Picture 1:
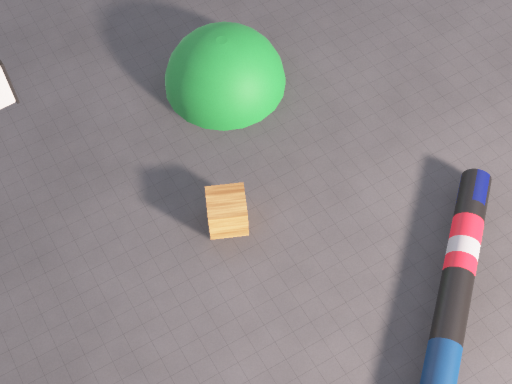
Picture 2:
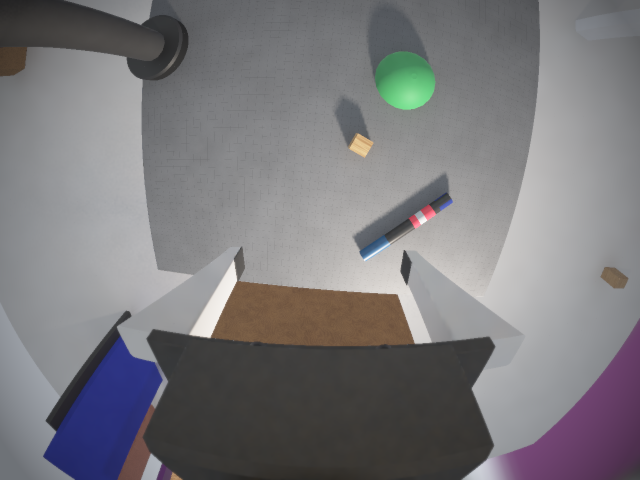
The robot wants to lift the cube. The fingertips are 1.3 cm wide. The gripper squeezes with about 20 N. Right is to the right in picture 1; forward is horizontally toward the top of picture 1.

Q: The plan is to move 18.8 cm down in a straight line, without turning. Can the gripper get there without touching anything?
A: Yes
